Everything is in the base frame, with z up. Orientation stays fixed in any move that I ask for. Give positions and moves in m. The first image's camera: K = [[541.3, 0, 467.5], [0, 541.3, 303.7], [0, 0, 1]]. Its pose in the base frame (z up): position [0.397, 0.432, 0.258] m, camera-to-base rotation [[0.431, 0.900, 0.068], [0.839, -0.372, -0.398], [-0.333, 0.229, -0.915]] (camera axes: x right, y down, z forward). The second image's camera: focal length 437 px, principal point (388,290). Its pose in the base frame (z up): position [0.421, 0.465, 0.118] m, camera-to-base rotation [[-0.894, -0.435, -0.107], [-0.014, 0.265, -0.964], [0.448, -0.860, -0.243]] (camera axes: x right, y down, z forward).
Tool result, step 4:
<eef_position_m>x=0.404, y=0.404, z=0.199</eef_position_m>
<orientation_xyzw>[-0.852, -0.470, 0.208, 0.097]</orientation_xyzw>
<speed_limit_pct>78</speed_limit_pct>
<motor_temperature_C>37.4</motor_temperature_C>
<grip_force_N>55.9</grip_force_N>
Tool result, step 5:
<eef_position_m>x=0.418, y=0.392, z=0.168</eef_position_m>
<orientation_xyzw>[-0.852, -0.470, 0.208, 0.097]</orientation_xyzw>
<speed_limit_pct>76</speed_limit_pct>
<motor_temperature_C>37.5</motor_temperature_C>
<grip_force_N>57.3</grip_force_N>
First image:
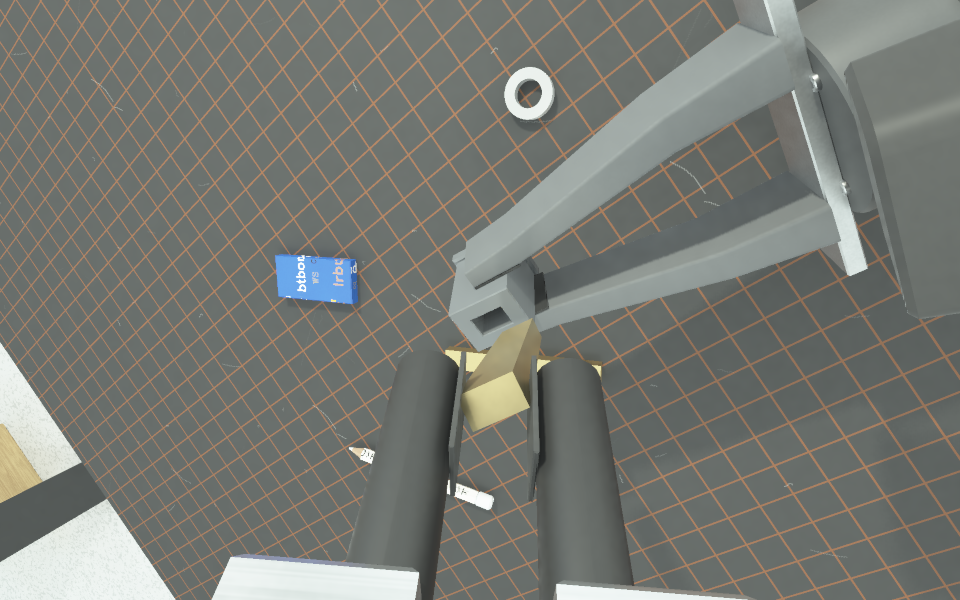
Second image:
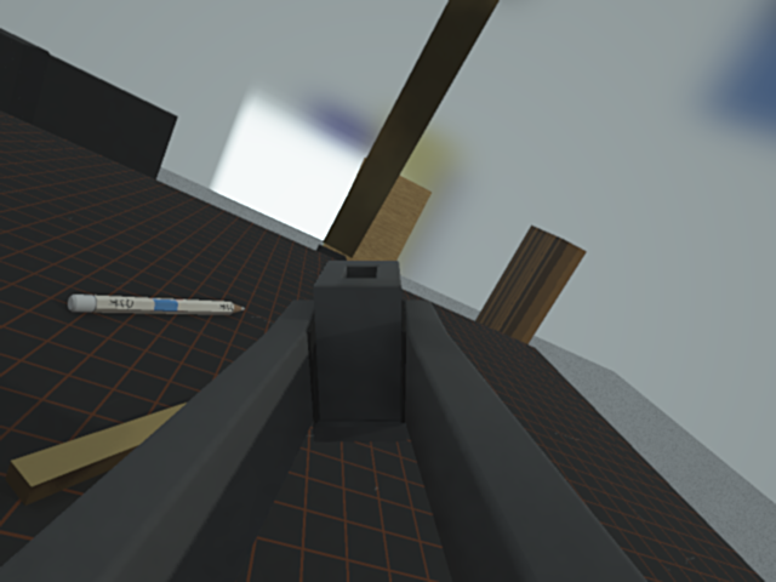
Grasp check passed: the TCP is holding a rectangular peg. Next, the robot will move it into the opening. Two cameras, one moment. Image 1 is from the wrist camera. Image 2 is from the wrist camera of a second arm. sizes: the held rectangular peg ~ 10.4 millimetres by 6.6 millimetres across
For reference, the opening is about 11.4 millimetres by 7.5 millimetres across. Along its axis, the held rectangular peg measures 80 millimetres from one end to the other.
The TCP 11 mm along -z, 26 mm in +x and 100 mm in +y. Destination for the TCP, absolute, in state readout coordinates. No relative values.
x=0.444, y=0.492, z=0.157

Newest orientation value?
[-0.852, -0.470, 0.208, 0.097]

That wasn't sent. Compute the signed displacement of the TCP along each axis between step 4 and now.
x=0.014, y=-0.012, z=-0.031
